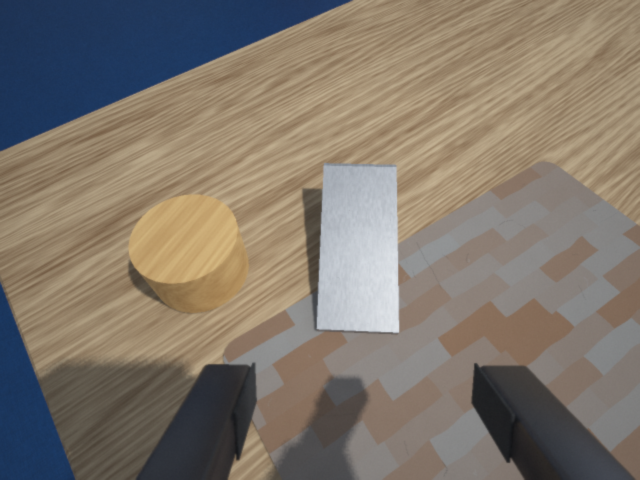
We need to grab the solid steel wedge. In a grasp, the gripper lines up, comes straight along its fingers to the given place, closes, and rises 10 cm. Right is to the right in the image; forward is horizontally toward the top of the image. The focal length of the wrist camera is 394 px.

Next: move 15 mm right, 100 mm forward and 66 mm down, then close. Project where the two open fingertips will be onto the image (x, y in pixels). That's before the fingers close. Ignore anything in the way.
(316, 228) and (425, 228)

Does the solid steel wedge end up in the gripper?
Yes.
